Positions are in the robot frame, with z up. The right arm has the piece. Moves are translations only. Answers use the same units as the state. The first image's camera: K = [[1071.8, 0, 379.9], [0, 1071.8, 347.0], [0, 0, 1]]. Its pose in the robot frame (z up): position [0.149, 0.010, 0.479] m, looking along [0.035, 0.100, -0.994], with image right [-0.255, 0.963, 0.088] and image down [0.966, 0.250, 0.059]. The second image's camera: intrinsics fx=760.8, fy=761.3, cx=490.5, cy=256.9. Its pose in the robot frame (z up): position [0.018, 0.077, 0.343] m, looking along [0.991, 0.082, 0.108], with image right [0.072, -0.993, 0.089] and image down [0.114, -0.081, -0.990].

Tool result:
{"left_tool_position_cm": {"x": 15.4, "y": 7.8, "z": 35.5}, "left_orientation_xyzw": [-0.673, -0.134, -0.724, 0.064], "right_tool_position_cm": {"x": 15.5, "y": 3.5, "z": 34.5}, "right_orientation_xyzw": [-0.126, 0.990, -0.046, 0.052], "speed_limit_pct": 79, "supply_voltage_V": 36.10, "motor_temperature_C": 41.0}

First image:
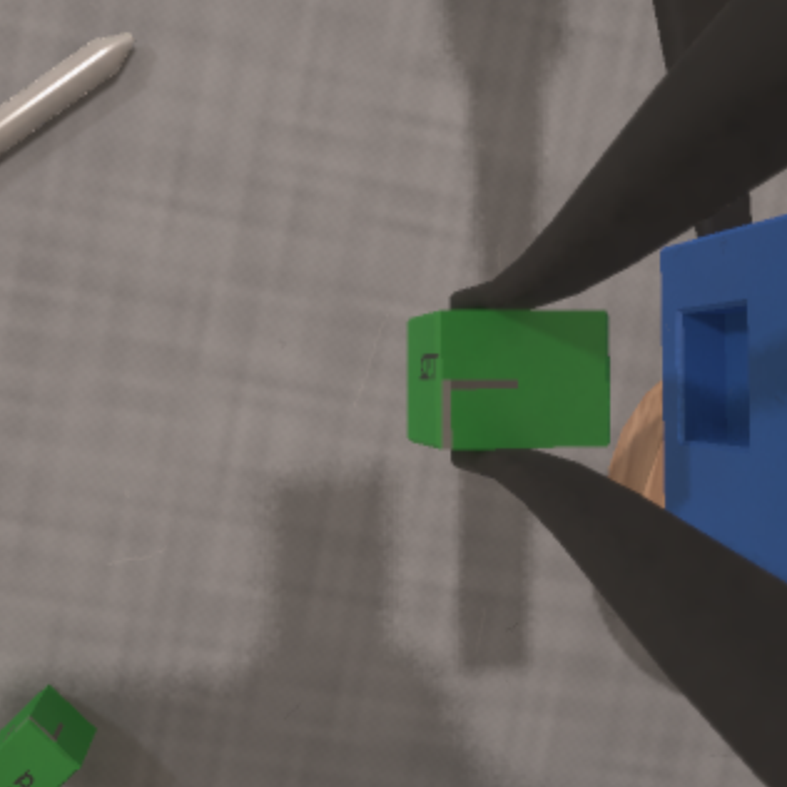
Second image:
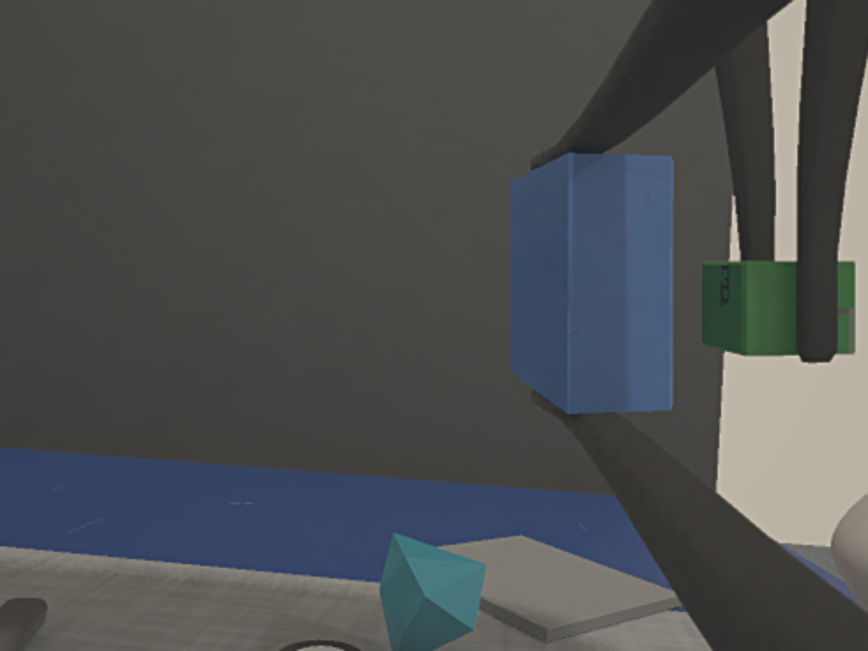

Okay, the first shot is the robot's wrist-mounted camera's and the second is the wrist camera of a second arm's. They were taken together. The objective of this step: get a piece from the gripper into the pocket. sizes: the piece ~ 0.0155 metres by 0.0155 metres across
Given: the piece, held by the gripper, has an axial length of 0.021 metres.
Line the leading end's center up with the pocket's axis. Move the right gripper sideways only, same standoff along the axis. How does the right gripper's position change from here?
{"x": 0.0, "y": 0.0, "z": 0.0}

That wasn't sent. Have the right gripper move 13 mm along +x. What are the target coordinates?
{"x": 16.8, "y": 3.5, "z": 34.5}
